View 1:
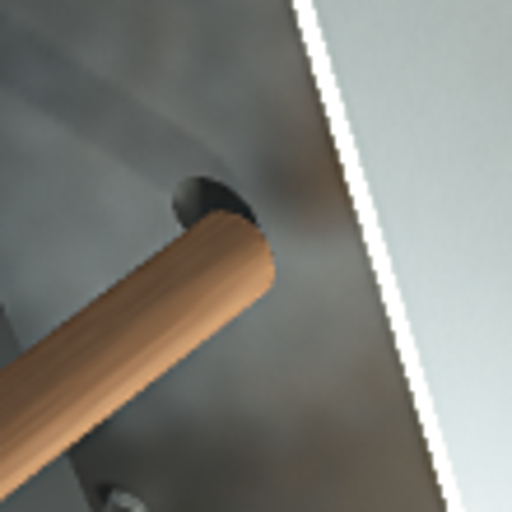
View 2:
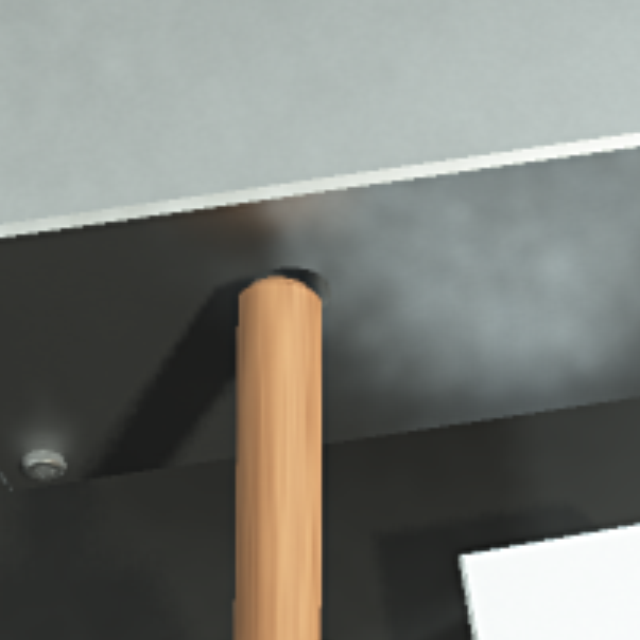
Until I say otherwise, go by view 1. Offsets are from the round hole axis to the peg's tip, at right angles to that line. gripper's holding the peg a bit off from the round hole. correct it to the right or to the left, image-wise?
to the left
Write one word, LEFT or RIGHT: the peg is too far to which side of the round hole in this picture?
RIGHT
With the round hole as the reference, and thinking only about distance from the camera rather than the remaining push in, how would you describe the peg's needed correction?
Further from the camera
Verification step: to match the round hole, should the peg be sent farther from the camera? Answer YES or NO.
YES
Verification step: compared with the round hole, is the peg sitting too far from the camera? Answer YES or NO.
NO
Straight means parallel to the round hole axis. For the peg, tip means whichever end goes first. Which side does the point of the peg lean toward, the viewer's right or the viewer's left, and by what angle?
The viewer's right, 13°
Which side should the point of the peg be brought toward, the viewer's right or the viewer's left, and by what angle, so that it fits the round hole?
The viewer's left, 13°
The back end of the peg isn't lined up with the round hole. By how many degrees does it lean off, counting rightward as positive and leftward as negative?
-13°
